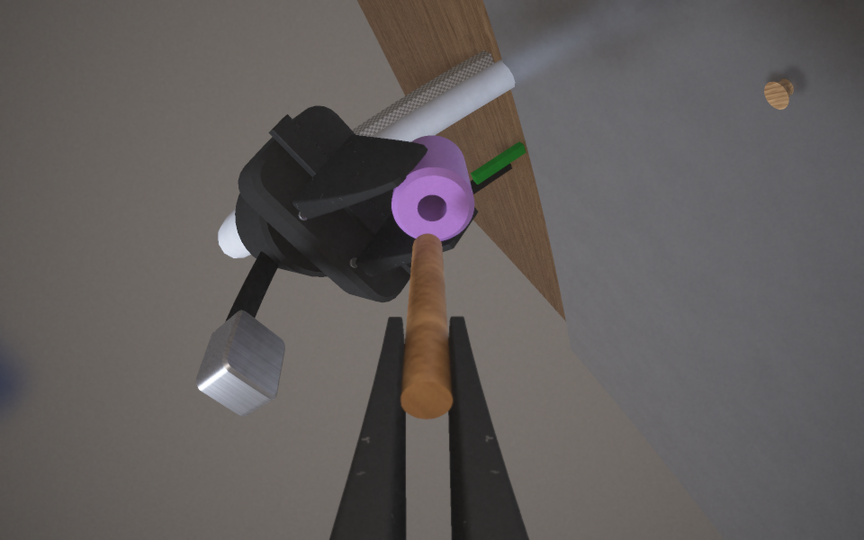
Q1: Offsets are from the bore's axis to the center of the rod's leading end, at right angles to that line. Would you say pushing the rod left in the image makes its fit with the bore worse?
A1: Yes
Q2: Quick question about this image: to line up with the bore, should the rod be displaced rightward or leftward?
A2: It should be displaced rightward.
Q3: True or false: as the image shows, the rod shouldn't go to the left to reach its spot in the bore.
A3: True
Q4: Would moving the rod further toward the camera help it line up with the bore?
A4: Yes
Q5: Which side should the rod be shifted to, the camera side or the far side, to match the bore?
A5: The camera side, 6.7 mm.
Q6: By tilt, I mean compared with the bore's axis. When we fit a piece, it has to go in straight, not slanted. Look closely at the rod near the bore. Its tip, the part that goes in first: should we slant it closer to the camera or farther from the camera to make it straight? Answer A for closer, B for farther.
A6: A
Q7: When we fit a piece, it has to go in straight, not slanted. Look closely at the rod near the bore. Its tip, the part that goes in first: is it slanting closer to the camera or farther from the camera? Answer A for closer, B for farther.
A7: B
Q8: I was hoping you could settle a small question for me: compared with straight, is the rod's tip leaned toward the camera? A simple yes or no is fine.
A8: No
